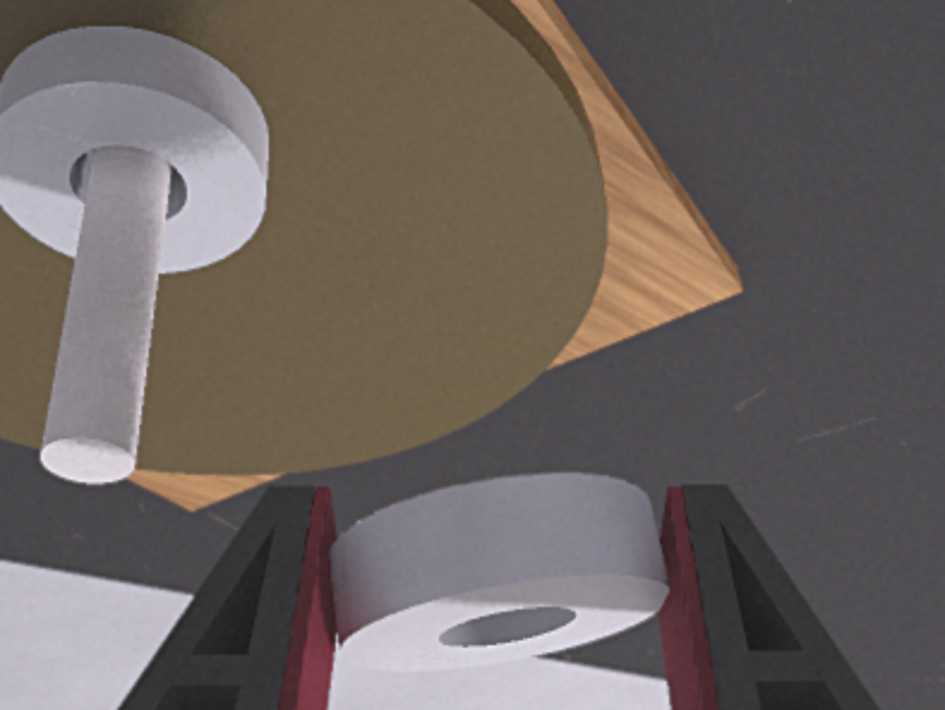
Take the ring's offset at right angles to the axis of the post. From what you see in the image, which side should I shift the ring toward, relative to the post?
The left

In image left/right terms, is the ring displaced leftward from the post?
No

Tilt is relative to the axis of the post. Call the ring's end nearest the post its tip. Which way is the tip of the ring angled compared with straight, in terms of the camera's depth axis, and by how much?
Toward the camera, 8°

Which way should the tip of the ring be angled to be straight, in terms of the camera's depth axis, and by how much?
Away from the camera, 8°

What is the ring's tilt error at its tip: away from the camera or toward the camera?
The tip is off by 8° toward the camera.

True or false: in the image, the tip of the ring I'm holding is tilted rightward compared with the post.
False

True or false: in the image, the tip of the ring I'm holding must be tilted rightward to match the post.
True

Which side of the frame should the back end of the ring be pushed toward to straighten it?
Left
